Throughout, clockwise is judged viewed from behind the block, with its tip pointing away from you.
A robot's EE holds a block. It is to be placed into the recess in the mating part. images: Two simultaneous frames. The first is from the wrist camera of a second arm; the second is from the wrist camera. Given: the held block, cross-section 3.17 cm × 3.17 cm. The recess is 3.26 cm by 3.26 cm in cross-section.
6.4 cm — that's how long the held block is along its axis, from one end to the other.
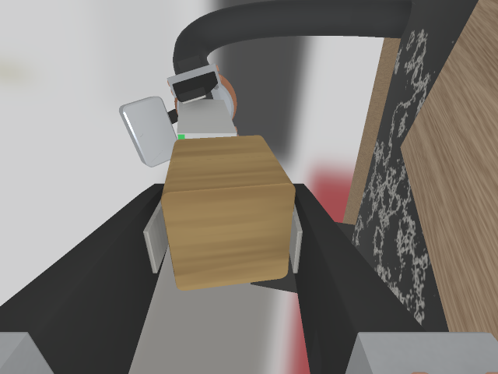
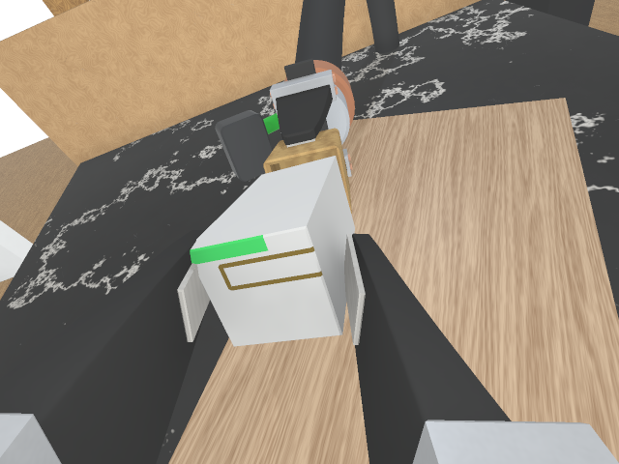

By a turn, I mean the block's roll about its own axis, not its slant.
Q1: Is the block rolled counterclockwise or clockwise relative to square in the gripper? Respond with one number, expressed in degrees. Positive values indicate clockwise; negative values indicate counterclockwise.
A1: -18

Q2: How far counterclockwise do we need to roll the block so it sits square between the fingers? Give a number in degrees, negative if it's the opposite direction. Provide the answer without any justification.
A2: -18
